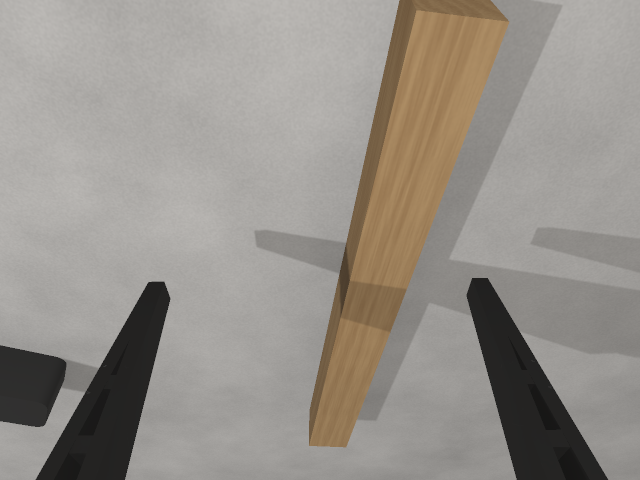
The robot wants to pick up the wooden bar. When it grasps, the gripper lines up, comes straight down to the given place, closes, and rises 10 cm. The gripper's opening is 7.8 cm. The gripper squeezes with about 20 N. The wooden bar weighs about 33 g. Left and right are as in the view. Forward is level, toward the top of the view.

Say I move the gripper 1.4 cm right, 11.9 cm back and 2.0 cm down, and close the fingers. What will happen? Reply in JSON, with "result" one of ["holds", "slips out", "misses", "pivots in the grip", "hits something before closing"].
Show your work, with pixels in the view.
Open fingertips: (265, 421) and (432, 419)
Their height above the table: 0.7 cm
Way in: clear.
The fingers overlap it by 0.9 cm from their tips.
Width at the pads: 1.7 cm
Once gripped, the pads press on it head-on.
Weight: about 33 g
Center of mass: (363, 305), 8.9 cm horizontally from the middle of where it's gripped
The pads can hold that.
Answer: {"result": "holds"}

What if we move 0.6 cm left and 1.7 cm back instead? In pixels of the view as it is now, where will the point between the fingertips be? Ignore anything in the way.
(297, 328)

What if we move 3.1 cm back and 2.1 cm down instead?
(318, 299)

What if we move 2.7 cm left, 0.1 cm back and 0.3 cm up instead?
(211, 301)

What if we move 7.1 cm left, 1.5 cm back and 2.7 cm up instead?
(18, 419)

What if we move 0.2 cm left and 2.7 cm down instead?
(310, 220)

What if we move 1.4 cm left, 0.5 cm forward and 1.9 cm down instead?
(268, 226)
